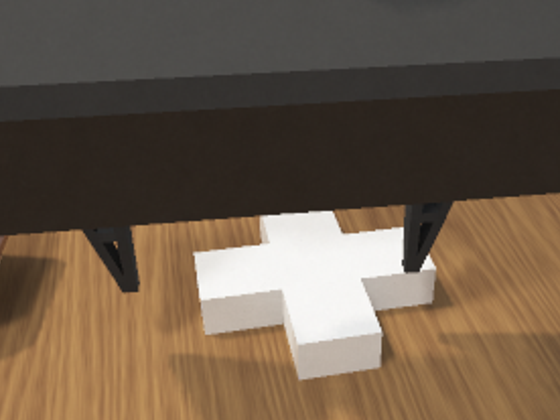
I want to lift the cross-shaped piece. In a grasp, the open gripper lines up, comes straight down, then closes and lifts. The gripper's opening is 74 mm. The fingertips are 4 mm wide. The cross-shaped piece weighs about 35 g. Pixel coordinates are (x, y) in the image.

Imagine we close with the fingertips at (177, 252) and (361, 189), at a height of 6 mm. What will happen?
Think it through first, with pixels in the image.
Way in: clear.
The fingers overlap it by 8 mm from their tips.
They meet a corner or a slope.
That's too steep for friction to hold.
Answer: It slips out as the fingers close.
